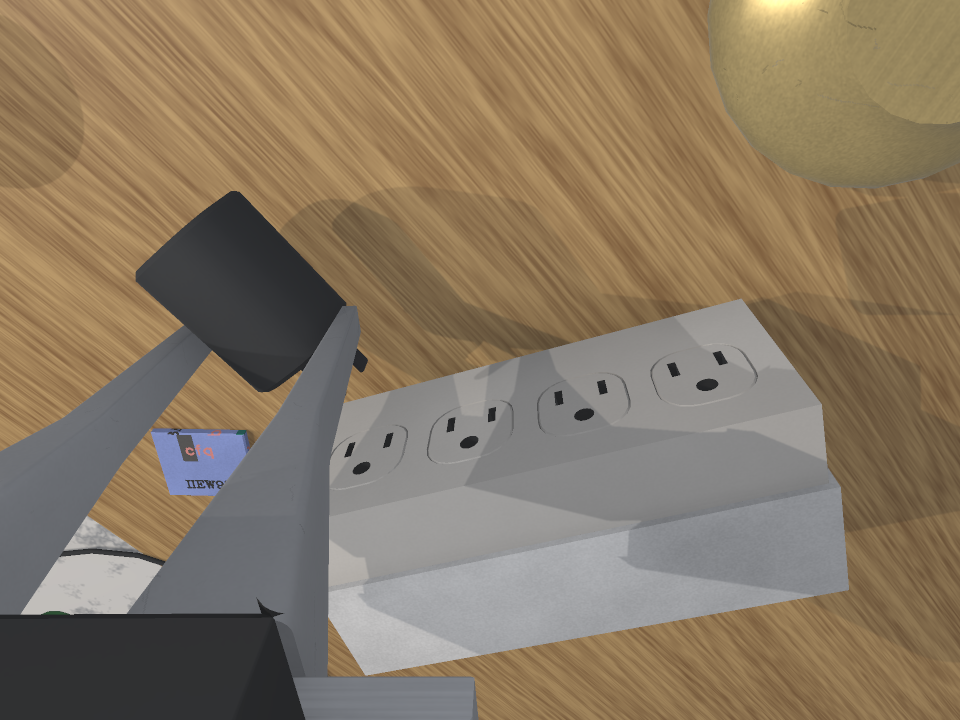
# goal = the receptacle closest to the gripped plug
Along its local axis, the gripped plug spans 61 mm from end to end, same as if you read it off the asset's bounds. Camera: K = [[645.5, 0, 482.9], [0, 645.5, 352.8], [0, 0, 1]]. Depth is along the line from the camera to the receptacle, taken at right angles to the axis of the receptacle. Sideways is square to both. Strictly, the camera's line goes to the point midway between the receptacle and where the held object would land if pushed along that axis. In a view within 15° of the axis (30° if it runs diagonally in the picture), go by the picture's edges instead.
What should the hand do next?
Swing the gripped plug's tail end 18 deg right and 9 deg to the near side, pivoting on its tip. Move the gripped plug 4.0 mm left and 9.6 mm to the near side. Then guide it straight in.
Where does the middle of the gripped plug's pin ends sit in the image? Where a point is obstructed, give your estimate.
[346, 386]
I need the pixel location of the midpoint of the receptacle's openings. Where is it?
[365, 455]
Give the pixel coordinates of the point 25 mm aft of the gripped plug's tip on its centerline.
[284, 327]
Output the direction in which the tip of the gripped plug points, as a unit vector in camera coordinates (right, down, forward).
[0.62, 0.70, 0.36]
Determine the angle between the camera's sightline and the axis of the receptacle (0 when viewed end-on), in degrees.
59
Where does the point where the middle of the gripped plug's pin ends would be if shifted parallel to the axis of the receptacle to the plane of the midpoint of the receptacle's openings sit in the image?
[370, 435]
